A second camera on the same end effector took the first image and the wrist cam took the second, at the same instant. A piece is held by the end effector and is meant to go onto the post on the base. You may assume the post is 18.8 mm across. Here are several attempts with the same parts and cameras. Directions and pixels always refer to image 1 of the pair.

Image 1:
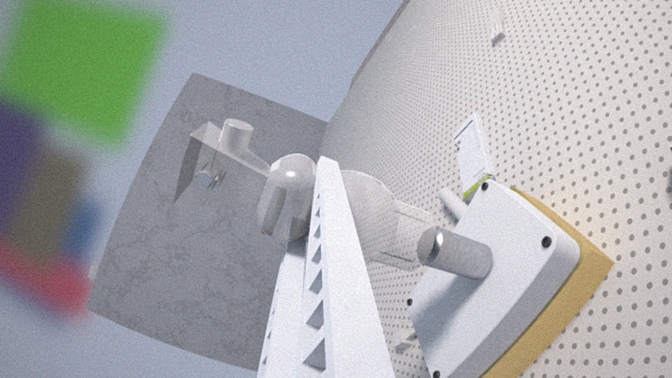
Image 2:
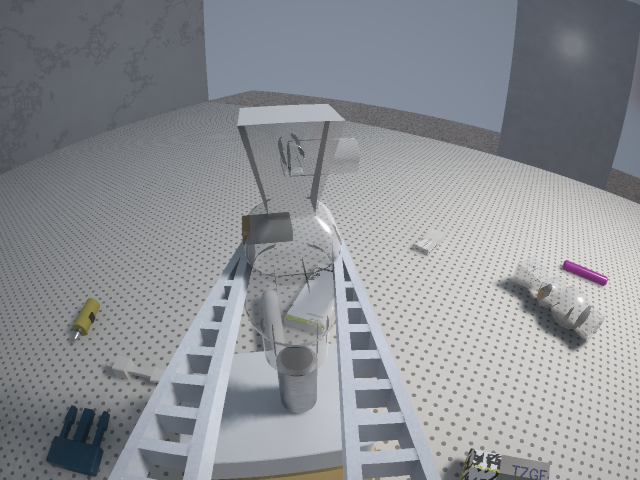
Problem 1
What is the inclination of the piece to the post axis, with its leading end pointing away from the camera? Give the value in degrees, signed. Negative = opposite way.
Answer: 0
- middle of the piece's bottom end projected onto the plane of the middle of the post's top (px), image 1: (425, 244)
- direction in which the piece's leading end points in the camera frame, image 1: [0.91, 0.34, 0.23]

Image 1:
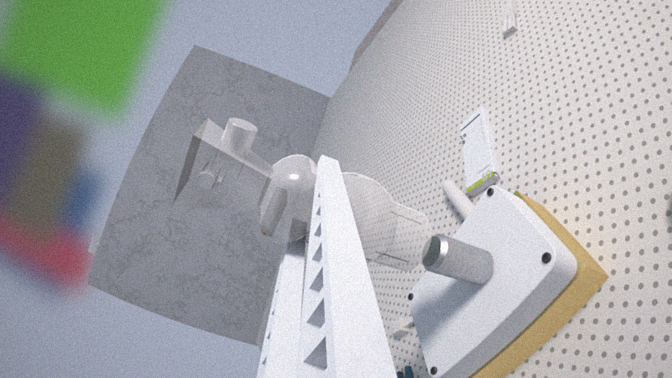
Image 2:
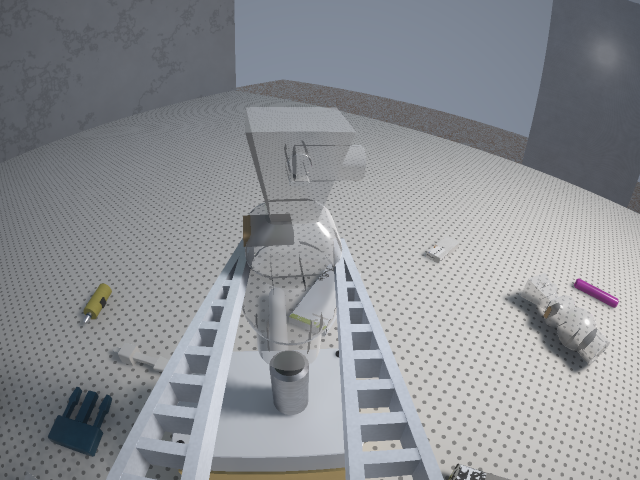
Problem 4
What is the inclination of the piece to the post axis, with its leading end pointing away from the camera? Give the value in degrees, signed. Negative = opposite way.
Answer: 3
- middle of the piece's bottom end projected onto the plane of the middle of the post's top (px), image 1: (429, 247)
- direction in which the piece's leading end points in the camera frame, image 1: [0.88, 0.35, 0.31]

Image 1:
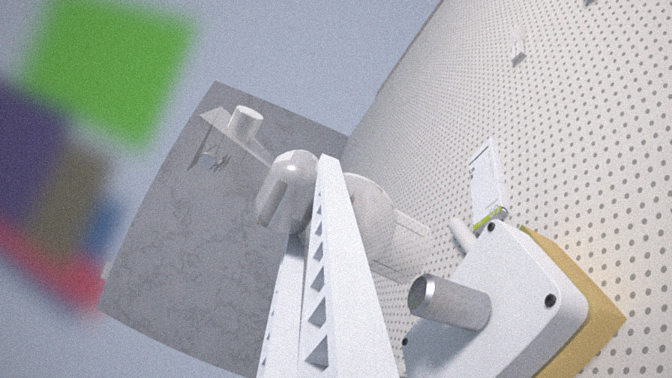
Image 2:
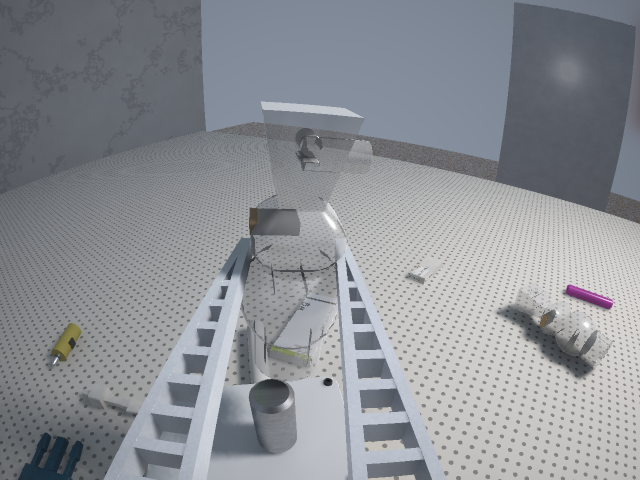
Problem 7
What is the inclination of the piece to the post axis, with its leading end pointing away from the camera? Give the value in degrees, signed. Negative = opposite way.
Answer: 3
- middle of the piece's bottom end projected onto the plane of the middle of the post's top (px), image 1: (419, 257)
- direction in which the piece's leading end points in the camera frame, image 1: [0.87, 0.47, 0.18]

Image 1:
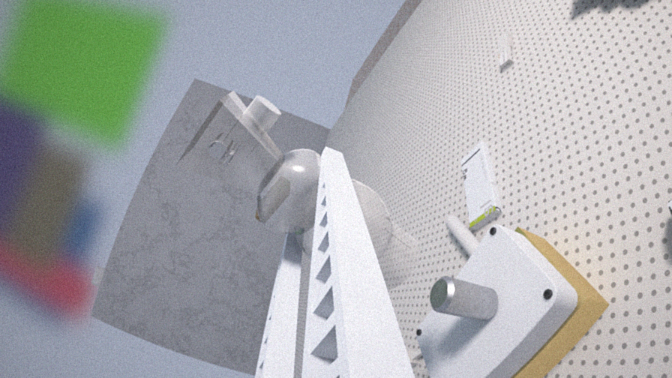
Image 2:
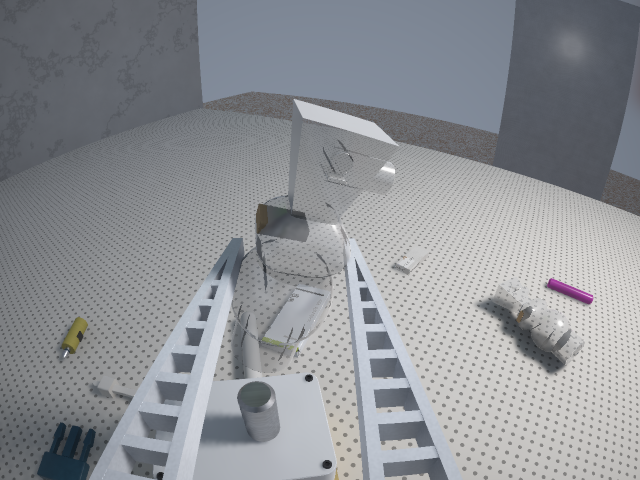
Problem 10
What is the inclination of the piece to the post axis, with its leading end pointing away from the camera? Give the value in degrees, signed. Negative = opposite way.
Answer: 11
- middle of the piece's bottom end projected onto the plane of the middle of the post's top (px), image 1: (441, 275)
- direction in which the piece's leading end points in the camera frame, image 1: [0.75, 0.57, 0.35]

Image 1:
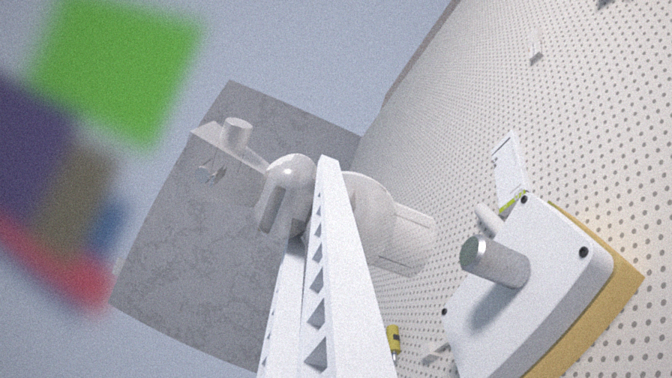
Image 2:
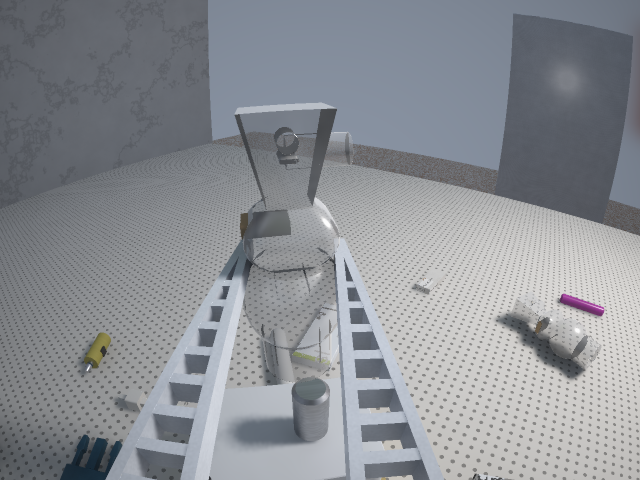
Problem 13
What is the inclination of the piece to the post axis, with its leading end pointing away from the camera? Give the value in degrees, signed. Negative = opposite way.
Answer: -1
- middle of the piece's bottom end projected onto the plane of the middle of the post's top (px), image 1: (464, 266)
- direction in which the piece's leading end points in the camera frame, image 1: [0.92, 0.37, 0.11]

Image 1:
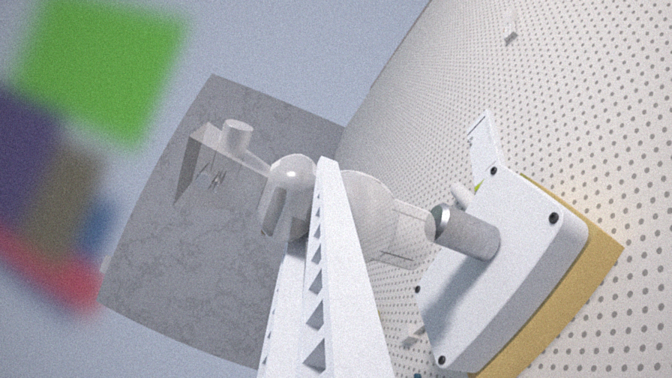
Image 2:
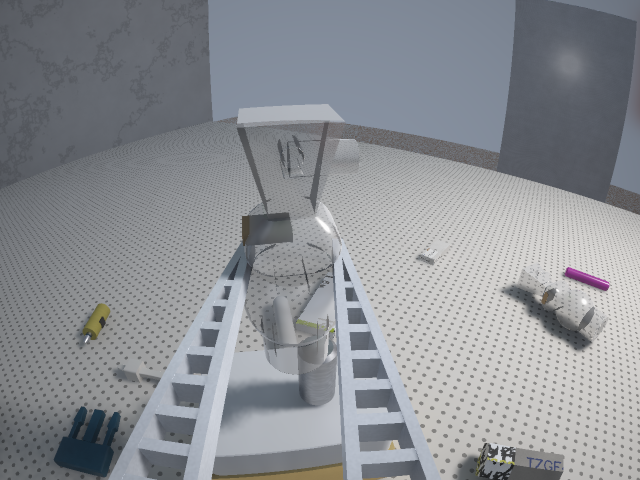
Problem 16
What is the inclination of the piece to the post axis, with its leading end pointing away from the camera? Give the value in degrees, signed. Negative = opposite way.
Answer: 4
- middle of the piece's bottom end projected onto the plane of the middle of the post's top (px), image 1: (424, 243)
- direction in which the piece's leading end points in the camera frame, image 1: [0.91, 0.33, 0.24]
